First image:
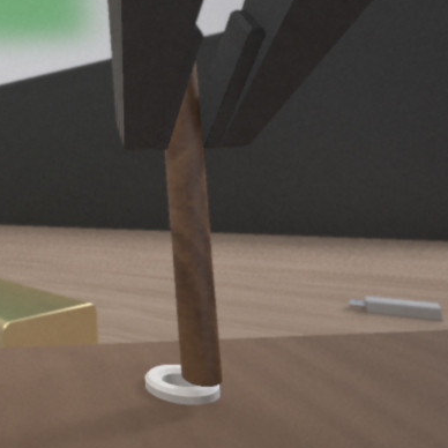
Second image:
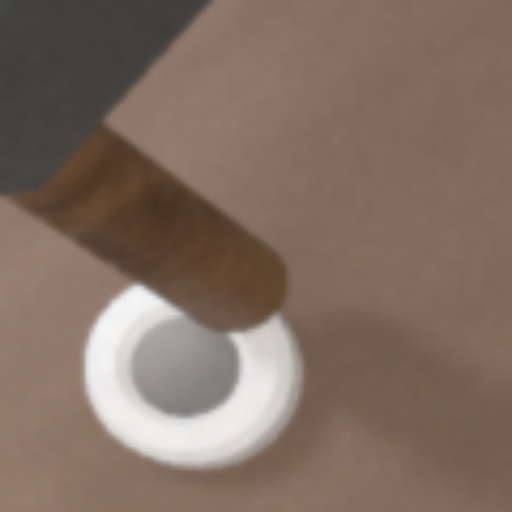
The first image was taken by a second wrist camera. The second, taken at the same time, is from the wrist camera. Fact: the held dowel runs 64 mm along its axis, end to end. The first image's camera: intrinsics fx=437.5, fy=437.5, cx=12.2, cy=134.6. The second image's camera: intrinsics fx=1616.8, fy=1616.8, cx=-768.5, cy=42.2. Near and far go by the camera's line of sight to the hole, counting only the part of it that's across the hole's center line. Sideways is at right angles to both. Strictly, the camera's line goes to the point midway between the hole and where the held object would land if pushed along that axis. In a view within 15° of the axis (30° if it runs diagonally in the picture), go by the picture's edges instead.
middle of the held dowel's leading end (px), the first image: [201, 379]
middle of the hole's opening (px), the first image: [180, 376]
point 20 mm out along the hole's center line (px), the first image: [168, 201]
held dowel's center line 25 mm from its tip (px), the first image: [183, 147]
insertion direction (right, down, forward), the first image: [0.03, 0.99, -0.13]
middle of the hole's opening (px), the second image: [179, 363]
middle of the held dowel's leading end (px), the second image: [234, 285]
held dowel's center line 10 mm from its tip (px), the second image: [116, 203]
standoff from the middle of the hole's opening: 1.2 mm
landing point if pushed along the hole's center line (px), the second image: [246, 294]
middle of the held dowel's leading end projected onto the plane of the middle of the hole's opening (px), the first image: [202, 391]
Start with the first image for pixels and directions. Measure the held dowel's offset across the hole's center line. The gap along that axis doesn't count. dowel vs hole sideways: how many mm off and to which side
2.1 mm, right
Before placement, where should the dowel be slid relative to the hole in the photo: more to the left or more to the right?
It should be slid more to the left.
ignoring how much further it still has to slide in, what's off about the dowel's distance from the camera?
it's too close
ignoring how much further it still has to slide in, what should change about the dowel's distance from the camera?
make it farther
